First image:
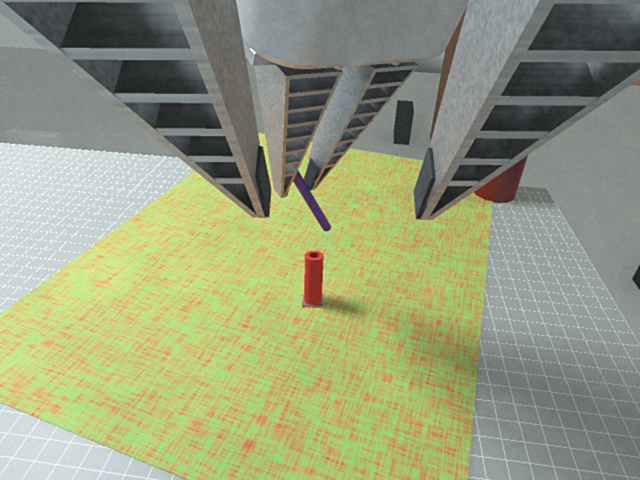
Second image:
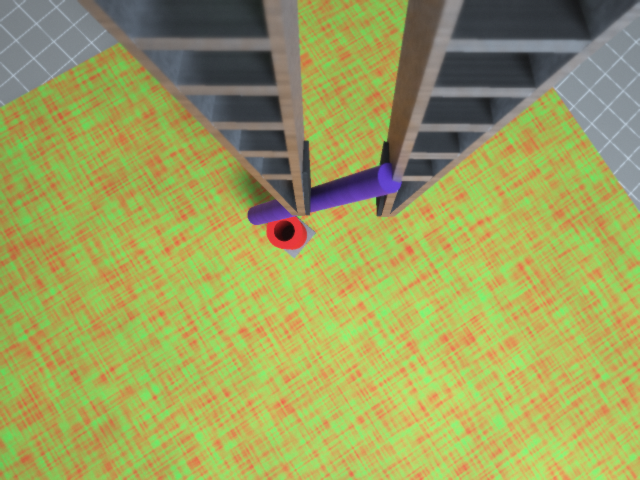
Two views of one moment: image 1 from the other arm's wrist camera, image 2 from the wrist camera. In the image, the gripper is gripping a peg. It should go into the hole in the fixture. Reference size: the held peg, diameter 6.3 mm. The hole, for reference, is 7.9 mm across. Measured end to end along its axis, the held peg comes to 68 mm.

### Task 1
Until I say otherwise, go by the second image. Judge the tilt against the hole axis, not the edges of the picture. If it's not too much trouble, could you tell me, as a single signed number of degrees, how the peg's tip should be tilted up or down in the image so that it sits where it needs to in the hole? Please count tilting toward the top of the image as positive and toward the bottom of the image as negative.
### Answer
+3°
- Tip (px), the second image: (256, 215)
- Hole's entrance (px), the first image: (314, 255)
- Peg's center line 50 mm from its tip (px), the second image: (341, 191)
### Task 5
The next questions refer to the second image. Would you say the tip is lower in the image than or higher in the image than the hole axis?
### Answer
Higher
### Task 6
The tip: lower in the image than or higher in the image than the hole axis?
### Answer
Higher
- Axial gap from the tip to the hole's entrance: 21 mm
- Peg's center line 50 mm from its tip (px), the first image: (297, 178)
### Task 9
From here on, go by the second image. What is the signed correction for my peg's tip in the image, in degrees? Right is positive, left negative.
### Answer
33°
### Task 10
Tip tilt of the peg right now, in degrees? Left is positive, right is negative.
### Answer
+33°
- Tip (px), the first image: (326, 227)
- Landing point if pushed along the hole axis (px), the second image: (265, 220)
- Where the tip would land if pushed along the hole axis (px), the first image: (325, 254)
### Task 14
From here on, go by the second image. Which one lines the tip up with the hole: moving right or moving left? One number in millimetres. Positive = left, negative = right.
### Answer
-7
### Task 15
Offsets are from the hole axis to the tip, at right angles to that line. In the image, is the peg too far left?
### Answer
Yes
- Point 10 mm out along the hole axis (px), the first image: (314, 242)
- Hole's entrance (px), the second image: (284, 230)
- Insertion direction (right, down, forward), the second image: [0.02, 0.03, 1.00]
